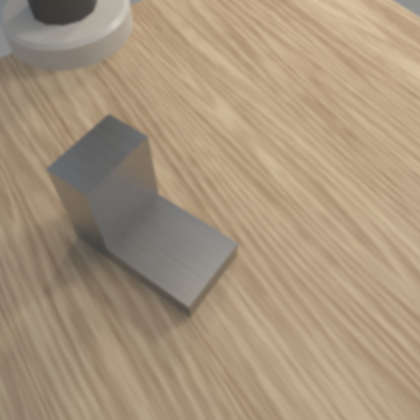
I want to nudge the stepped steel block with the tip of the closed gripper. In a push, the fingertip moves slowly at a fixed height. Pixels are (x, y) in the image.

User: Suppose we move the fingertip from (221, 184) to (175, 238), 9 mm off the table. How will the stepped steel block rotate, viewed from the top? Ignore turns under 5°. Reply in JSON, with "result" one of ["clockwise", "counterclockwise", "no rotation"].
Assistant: {"result": "clockwise"}
